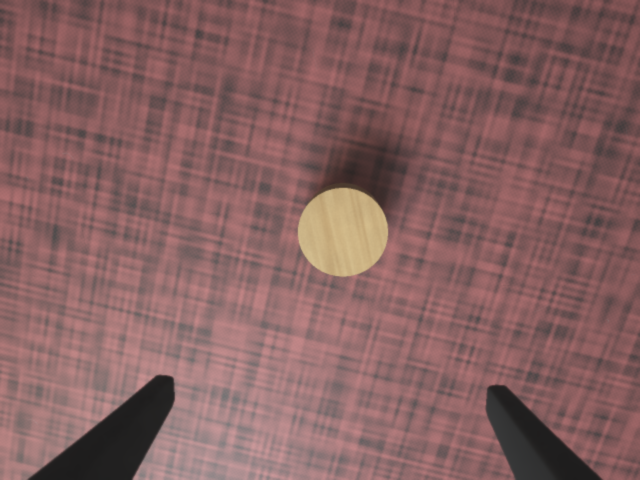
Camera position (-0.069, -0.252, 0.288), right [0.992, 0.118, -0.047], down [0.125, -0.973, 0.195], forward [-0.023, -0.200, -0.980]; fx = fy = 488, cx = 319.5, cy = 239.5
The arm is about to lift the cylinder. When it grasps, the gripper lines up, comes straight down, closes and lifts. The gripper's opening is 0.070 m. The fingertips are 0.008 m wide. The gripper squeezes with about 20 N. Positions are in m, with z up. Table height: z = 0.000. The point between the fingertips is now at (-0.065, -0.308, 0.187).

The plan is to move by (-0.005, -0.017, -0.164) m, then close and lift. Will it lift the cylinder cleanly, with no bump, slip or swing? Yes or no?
No

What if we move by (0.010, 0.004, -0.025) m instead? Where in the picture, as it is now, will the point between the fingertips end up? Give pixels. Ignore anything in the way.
(368, 338)

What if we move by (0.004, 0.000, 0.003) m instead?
(347, 402)

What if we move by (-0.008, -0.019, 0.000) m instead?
(282, 465)

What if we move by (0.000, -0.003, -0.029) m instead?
(330, 351)

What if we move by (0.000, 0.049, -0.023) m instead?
(354, 169)

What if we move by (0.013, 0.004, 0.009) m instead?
(393, 405)

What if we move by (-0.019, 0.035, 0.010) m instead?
(250, 242)
